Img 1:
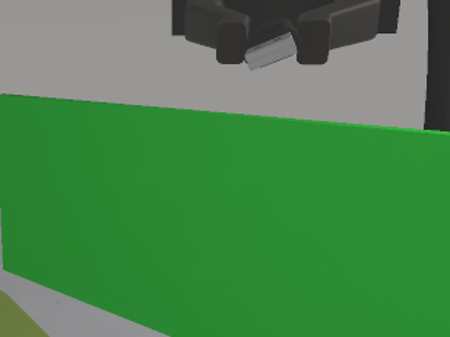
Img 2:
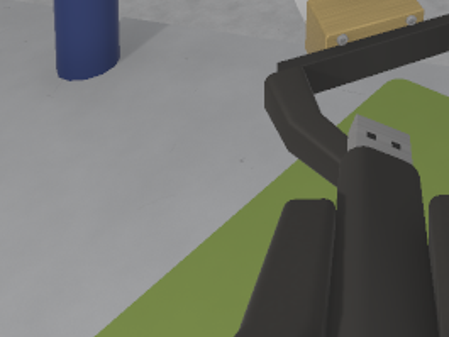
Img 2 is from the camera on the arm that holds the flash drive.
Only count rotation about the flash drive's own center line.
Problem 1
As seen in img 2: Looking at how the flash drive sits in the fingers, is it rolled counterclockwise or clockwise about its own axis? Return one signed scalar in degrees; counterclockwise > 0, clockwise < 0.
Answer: -23.6
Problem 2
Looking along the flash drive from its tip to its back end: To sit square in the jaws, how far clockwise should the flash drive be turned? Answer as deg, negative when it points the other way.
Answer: 23.6
